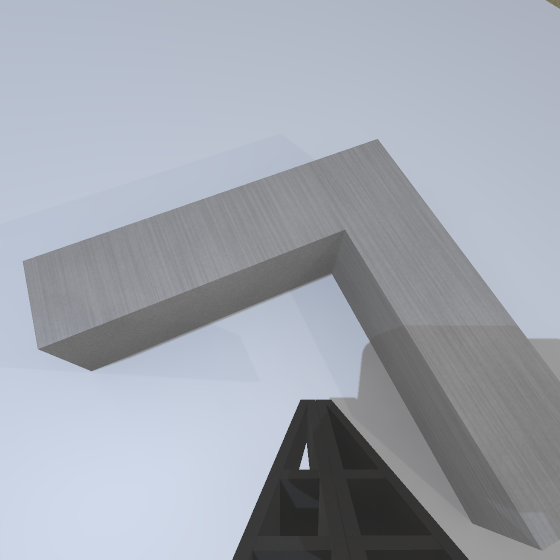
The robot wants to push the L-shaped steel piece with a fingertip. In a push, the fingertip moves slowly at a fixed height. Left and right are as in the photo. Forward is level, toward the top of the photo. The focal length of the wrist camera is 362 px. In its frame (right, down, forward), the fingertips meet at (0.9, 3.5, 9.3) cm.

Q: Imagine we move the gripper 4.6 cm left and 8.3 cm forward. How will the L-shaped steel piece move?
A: It slides, and turns clockwise by about 30° (seen from above).
